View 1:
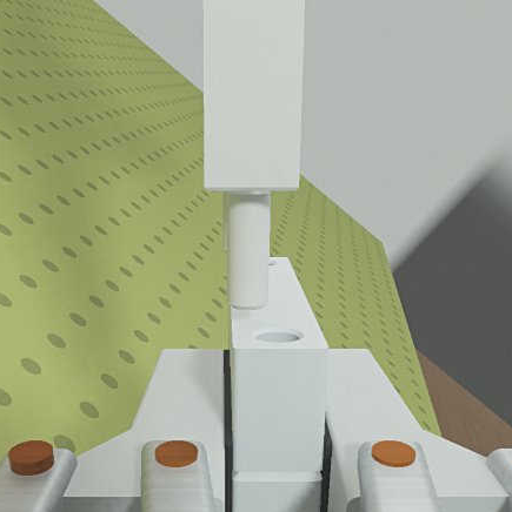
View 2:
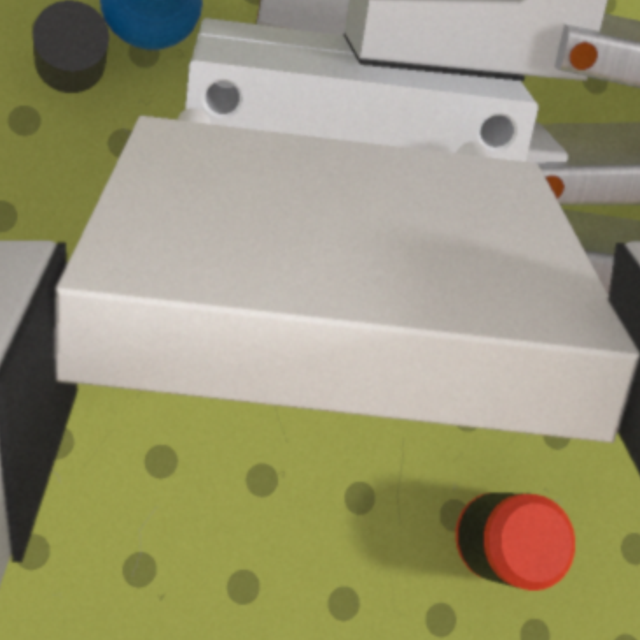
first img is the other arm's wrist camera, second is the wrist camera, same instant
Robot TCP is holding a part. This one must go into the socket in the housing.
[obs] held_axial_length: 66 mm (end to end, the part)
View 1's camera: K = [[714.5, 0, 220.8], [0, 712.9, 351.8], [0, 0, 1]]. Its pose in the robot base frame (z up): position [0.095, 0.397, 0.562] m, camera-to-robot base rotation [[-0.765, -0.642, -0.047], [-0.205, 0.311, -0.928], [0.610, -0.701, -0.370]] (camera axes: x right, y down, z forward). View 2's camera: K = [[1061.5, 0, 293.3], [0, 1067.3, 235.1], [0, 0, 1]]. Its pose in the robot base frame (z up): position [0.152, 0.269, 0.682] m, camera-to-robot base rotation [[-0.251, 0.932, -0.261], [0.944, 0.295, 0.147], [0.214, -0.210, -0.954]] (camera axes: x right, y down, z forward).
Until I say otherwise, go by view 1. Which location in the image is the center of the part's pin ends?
x=240, y=274

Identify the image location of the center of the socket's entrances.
x=266, y=291

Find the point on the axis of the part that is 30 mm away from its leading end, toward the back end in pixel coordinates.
x=242, y=58

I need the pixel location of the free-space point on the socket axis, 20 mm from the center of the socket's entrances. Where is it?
x=269, y=148

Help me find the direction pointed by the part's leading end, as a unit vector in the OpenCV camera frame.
[0.00, 0.96, 0.29]

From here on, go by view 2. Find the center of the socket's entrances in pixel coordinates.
x=361, y=115

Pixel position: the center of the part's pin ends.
x=333, y=139

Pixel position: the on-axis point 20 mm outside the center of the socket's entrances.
x=371, y=162

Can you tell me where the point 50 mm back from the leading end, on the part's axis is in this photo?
x=339, y=292

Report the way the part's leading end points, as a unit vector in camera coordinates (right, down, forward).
[0.02, -0.41, 0.91]

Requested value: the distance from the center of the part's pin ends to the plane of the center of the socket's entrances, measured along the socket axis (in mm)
2 mm

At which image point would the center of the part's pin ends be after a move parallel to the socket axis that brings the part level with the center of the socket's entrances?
x=332, y=135

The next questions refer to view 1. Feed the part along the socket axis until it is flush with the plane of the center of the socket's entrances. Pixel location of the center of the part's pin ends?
x=240, y=285

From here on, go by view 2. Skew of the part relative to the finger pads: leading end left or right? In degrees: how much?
right, 1.9 degrees

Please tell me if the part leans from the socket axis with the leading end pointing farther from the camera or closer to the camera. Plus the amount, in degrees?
farther, 0.6 degrees

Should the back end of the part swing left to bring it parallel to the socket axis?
no

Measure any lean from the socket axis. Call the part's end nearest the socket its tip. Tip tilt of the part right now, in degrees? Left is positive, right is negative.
-1.7°

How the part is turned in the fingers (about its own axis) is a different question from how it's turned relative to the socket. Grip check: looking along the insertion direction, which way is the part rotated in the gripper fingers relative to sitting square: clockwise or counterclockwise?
Clockwise

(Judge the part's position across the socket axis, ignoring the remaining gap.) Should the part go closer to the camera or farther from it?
Closer

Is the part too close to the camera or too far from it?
Too far
